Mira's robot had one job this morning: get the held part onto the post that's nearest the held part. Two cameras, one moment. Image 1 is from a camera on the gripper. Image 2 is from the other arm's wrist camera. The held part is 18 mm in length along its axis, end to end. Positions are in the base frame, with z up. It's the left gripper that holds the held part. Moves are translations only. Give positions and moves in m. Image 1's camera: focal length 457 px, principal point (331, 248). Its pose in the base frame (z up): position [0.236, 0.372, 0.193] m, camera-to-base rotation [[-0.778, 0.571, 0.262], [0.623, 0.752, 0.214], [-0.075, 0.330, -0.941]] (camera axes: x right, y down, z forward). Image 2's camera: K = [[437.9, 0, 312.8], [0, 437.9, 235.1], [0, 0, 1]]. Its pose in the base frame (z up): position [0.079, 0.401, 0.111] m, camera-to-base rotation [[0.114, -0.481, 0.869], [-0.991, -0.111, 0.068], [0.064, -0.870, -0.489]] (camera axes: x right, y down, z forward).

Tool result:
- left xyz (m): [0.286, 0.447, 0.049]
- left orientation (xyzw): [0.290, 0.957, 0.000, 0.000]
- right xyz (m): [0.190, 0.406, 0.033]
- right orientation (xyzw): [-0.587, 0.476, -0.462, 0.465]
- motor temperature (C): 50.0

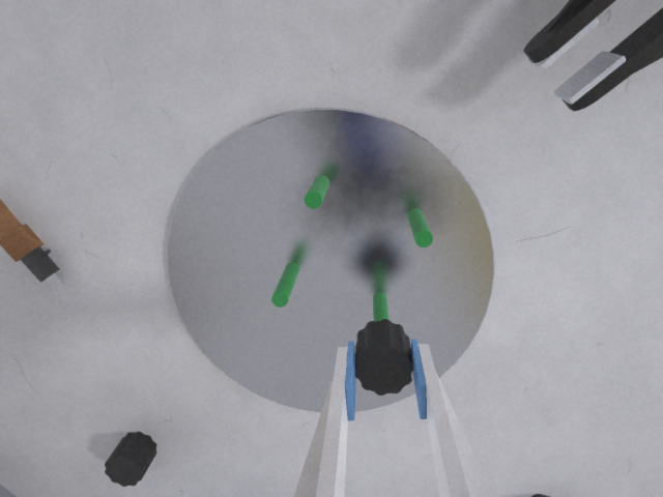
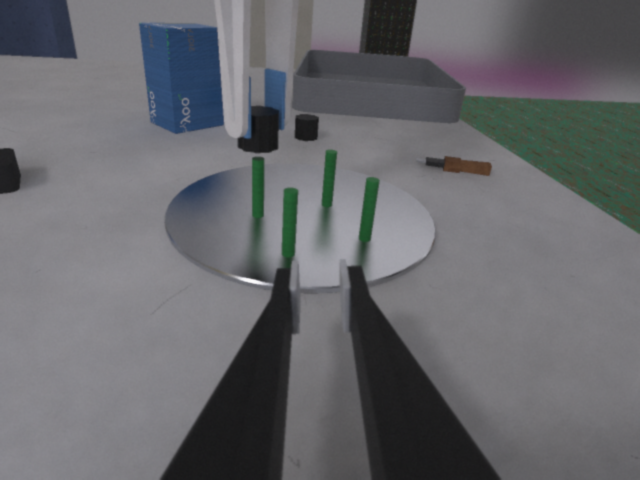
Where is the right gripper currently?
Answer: [0.190, 0.406, 0.033]
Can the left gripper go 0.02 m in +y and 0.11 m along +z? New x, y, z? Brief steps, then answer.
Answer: Now at [0.286, 0.447, 0.049]
Move by [0.000, 0.020, 0.110]
x: 0.286 + 0.000 = 0.286
y: 0.447 + 0.020 = 0.467
z: 0.049 + 0.110 = 0.159
So: [0.286, 0.467, 0.159]
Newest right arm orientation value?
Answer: [-0.587, 0.476, -0.462, 0.465]
